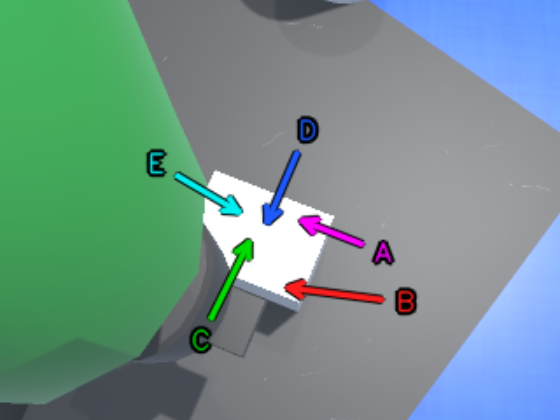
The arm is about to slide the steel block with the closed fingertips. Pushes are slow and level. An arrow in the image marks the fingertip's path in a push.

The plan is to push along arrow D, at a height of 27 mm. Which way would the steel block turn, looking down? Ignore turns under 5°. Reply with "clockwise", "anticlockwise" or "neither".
neither
